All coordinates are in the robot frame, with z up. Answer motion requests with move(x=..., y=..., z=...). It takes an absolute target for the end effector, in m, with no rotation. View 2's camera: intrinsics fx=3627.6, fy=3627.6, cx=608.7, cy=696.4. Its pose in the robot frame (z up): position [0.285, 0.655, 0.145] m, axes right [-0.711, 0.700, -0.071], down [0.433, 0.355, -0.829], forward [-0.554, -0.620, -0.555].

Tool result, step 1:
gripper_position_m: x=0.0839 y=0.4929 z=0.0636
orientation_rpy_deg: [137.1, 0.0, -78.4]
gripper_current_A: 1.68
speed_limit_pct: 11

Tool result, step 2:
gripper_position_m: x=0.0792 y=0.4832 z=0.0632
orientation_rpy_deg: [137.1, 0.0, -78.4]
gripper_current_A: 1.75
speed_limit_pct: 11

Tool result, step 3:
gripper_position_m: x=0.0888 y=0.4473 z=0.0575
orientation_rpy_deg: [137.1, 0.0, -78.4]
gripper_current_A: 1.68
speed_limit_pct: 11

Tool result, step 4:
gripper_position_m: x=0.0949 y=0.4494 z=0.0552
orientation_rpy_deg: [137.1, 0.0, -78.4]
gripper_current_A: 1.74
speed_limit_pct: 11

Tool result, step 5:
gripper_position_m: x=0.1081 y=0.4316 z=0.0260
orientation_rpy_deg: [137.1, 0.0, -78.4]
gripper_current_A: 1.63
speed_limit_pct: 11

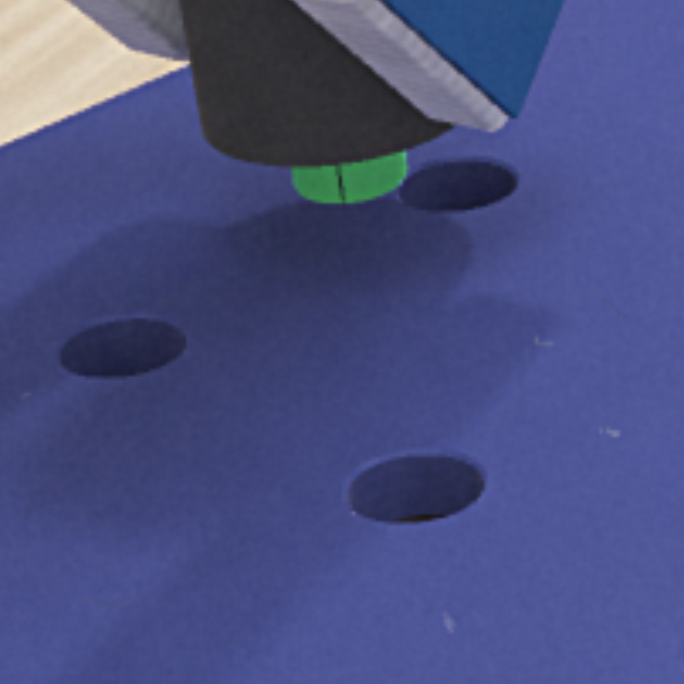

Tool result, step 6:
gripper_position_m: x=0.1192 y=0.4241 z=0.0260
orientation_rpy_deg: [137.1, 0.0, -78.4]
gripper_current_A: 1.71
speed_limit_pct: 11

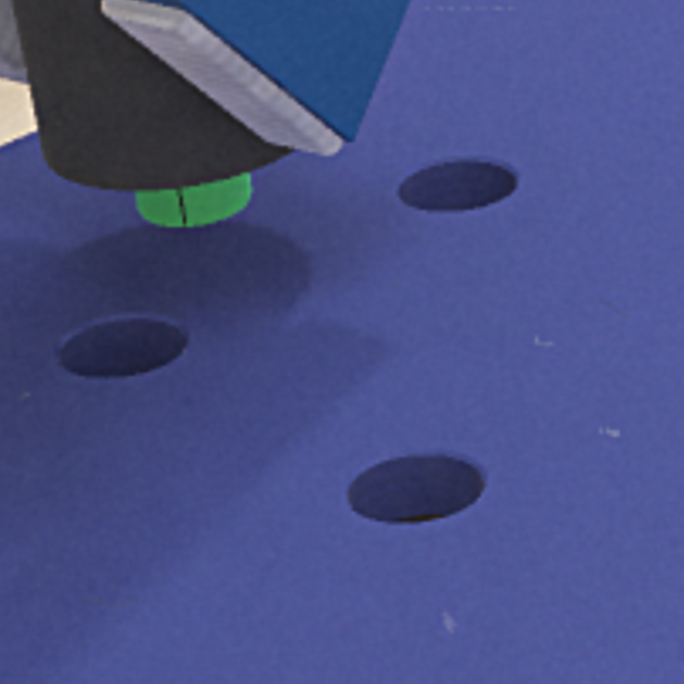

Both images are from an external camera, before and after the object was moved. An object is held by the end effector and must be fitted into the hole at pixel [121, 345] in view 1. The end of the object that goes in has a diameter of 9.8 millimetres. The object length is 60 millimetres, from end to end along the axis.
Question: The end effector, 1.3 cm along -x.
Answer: move(x=0.1062, y=0.4241, z=0.0260)
